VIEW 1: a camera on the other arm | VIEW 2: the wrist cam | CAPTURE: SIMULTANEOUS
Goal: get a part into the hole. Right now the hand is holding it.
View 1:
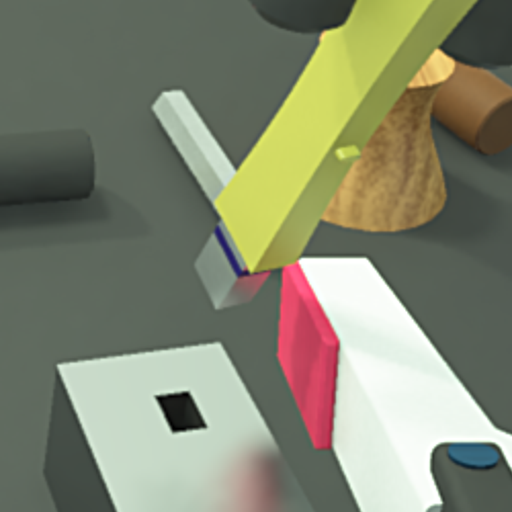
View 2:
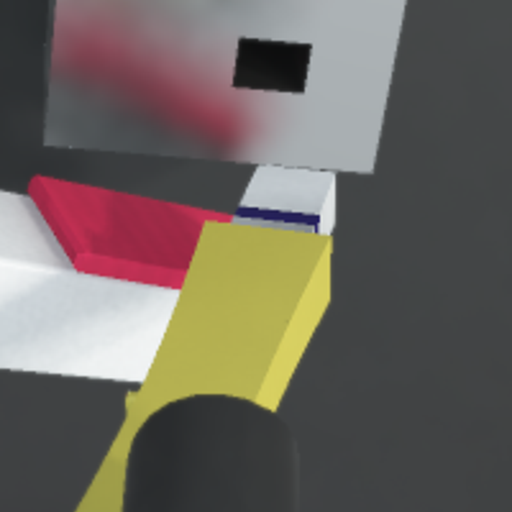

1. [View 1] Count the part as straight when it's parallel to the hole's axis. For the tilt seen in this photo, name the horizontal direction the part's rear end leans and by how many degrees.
Right, 13°

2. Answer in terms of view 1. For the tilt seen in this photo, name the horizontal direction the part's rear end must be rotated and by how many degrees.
Left, 13°

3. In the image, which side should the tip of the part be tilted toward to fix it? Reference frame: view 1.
Right

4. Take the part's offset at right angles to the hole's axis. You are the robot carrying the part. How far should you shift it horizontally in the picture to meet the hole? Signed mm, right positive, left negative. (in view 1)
-1.8 mm

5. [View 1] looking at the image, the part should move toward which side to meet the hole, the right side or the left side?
the left side

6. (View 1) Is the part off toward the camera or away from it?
away

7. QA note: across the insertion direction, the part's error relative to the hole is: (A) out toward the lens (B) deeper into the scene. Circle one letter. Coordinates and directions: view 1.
B

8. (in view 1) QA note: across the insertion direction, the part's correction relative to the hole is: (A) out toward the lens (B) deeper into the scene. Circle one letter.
A

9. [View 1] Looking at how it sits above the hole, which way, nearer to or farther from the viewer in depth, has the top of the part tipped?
Toward the viewer

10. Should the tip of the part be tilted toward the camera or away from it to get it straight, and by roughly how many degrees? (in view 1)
Toward the camera, 14°

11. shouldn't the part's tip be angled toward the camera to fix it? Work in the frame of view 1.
yes

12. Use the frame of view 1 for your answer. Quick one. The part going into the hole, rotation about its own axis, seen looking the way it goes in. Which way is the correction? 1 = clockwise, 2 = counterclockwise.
1

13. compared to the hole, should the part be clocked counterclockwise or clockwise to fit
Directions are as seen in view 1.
clockwise

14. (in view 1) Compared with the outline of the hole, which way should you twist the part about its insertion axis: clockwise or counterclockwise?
Twist it clockwise.
